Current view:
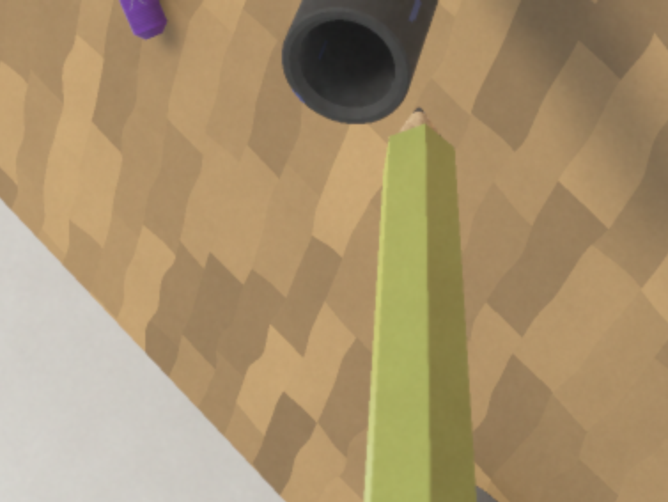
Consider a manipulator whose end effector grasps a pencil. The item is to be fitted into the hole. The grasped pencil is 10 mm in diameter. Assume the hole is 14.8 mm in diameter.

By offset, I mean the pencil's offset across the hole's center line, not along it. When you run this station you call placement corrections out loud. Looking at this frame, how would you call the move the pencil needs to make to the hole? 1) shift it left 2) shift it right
1
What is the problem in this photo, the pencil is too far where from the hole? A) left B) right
B
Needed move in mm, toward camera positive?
-4.9 mm
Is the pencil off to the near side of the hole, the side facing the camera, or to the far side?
near
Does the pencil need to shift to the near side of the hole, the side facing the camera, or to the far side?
far
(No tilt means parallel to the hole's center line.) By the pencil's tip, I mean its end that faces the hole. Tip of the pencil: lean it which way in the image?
Right
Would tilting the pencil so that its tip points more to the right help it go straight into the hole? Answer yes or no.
yes
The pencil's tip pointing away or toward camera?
away
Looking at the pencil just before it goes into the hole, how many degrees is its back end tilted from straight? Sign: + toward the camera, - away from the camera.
+20°
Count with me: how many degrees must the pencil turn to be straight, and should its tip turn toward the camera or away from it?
20 degrees, toward the camera.
